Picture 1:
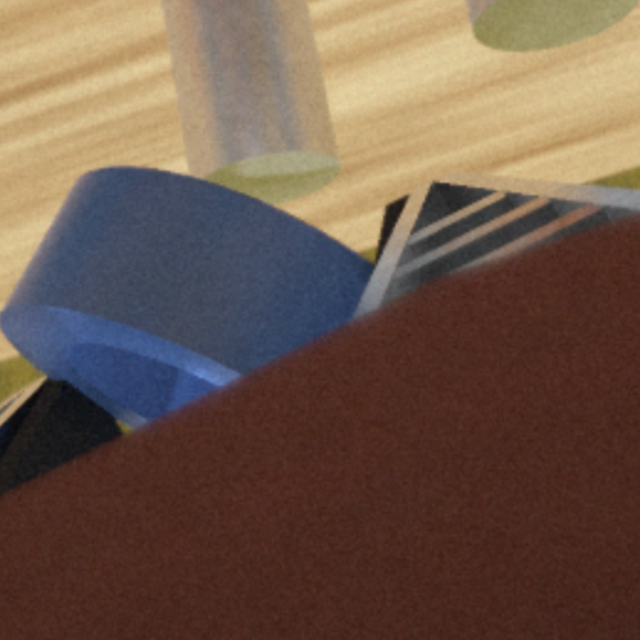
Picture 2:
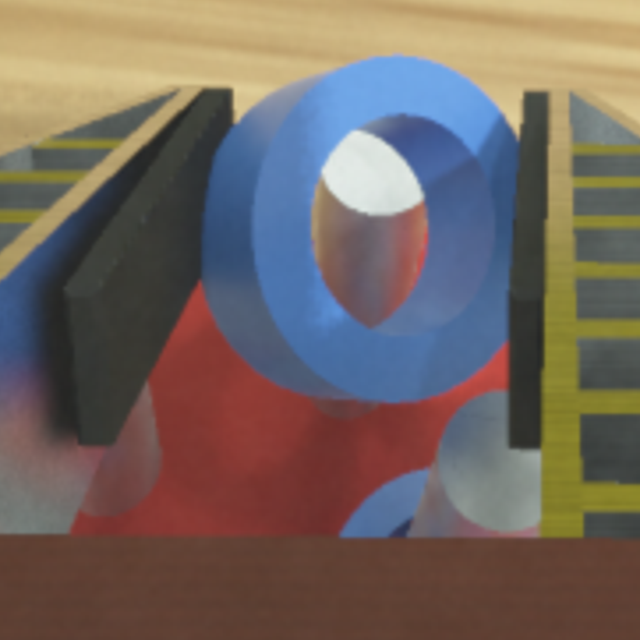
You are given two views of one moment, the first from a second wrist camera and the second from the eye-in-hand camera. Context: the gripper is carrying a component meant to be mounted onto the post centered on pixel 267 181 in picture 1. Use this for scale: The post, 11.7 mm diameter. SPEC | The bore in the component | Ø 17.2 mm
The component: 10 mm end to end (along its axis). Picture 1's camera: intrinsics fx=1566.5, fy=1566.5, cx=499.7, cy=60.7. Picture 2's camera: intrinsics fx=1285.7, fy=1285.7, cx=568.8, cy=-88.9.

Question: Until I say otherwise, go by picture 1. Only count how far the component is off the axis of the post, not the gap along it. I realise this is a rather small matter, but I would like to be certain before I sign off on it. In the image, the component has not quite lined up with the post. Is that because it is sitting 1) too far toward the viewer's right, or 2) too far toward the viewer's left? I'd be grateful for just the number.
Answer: 2
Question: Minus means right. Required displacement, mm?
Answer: -2.0 mm
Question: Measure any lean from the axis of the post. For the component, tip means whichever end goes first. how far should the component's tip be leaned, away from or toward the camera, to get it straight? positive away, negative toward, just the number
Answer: -6°
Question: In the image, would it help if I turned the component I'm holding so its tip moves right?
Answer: No
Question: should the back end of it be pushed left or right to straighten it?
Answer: right
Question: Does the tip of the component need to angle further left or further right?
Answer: Further left
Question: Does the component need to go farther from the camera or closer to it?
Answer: Farther from the camera, by 13.1 mm.
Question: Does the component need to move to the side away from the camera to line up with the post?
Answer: Yes
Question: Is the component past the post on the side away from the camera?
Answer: No
